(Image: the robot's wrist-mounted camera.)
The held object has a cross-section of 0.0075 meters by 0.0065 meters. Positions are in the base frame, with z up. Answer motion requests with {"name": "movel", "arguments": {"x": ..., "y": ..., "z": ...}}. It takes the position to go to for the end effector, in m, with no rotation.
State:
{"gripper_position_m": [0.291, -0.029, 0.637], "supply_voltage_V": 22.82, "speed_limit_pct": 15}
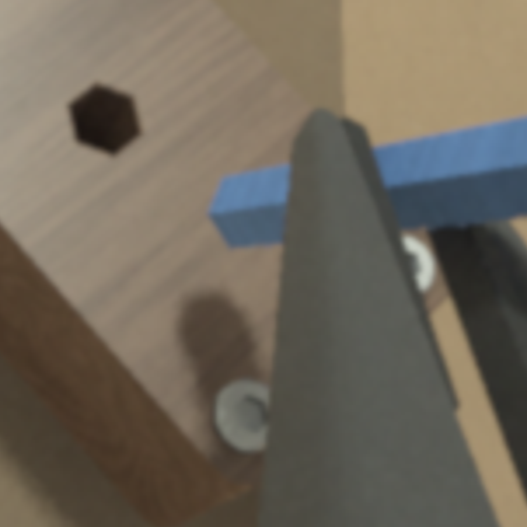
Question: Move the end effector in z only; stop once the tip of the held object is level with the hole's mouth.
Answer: {"name": "movel", "arguments": {"x": 0.291, "y": -0.029, "z": 0.623}}
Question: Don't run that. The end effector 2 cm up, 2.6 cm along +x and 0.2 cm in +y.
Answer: {"name": "movel", "arguments": {"x": 0.317, "y": -0.027, "z": 0.657}}
